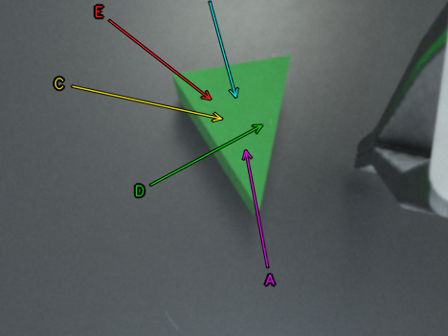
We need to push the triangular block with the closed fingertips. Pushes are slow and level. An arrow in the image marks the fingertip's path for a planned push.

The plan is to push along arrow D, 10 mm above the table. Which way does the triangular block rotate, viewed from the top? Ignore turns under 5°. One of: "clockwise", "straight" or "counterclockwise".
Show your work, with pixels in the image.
The push goes from (150, 184) to (261, 125).
In the image, it goes mostly right.
The center of mass is at (238, 121).
The push's line passes below the center of mass.
Pushing right, below the center of mass, turns it counterclockwise.
Answer: counterclockwise
